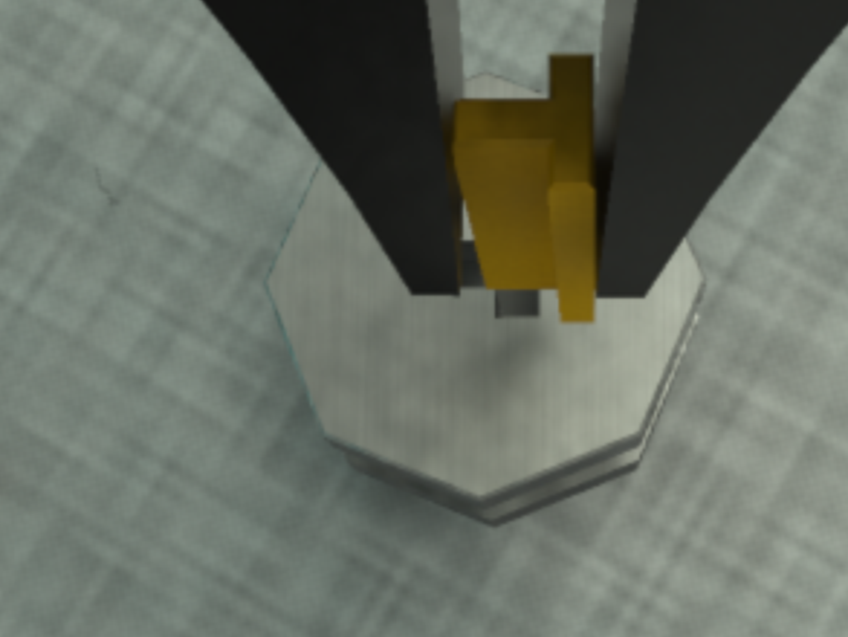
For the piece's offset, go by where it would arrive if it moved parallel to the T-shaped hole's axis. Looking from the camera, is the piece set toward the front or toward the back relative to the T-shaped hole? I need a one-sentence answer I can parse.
It is set toward the front.

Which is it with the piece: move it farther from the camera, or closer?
Move it farther from the camera, 6.3 mm.

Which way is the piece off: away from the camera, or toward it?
toward

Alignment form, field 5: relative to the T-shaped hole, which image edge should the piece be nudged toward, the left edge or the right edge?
Left edge

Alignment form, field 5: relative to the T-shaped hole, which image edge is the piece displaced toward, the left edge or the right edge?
Right edge

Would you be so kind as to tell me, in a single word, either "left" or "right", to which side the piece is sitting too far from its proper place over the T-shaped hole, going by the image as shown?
right
